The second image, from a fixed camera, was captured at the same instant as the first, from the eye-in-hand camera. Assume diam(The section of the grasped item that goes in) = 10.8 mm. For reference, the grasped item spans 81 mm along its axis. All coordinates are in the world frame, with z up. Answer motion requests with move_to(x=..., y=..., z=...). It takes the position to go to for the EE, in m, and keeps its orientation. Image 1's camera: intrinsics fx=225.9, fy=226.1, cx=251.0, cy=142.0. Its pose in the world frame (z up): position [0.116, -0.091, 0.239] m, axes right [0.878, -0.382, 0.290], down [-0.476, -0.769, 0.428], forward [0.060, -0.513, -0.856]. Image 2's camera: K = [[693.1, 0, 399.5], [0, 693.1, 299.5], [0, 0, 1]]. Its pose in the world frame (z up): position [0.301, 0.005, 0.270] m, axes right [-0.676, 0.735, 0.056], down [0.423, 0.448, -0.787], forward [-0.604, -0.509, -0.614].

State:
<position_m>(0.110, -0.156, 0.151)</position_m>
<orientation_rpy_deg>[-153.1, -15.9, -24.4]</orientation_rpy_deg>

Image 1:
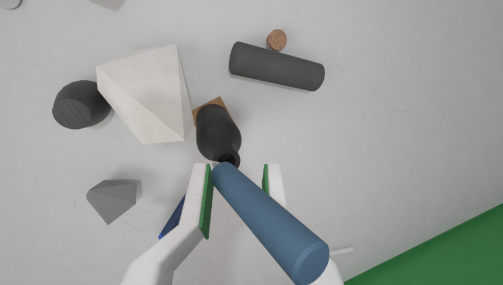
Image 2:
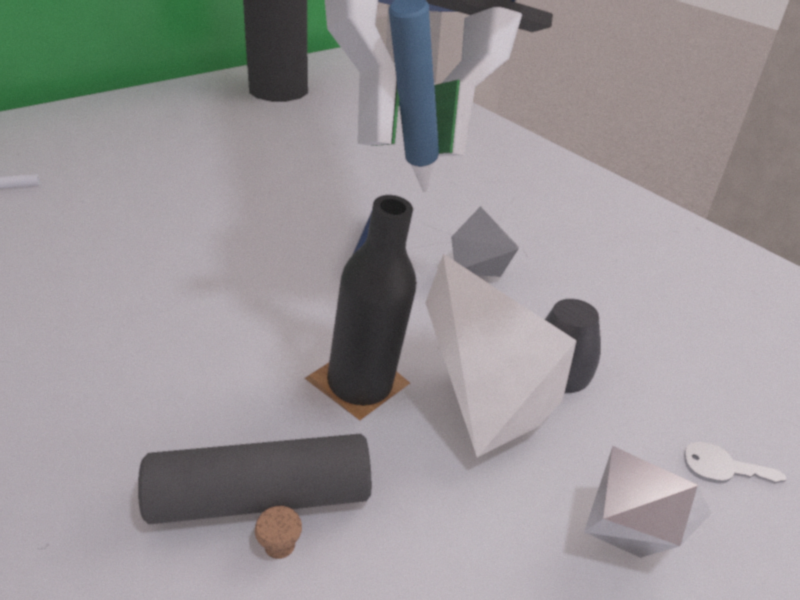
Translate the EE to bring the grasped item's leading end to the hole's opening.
move_to(x=0.117, y=-0.167, z=0.141)
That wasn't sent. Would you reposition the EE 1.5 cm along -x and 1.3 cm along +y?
move_to(x=0.095, y=-0.143, z=0.151)
